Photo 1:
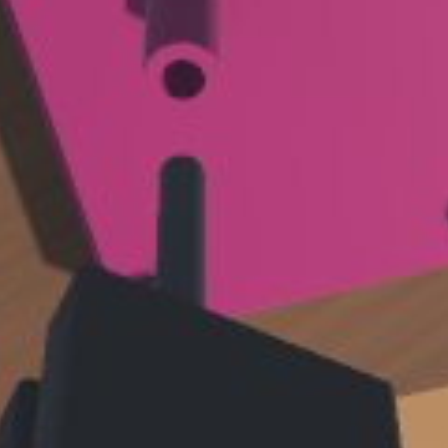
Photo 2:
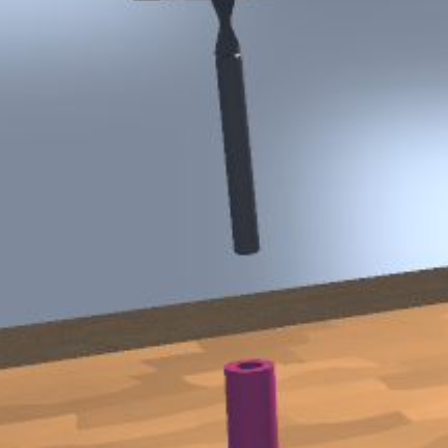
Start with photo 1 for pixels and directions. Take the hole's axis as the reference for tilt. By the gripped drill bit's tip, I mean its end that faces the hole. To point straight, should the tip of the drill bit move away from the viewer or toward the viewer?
toward

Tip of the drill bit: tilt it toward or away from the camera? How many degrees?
Toward, 3°

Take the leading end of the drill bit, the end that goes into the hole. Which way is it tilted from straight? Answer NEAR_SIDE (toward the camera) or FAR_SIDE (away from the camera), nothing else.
FAR_SIDE
